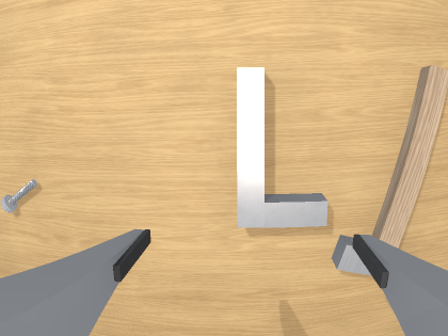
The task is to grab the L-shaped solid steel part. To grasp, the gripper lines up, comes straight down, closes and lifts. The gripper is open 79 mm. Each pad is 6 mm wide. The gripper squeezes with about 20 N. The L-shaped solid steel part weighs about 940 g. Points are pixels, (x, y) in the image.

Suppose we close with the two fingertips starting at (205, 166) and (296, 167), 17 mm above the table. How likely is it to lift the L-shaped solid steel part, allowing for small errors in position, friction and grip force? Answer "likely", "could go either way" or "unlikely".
likely
